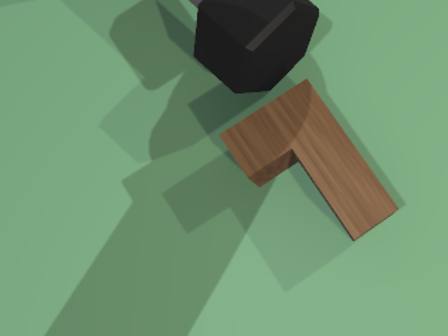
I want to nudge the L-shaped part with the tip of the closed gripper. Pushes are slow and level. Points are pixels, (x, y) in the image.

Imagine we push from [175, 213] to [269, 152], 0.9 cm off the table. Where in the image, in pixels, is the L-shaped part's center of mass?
[313, 159]

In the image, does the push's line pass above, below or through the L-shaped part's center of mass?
Above it

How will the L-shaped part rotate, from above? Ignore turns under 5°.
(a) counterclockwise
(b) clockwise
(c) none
b
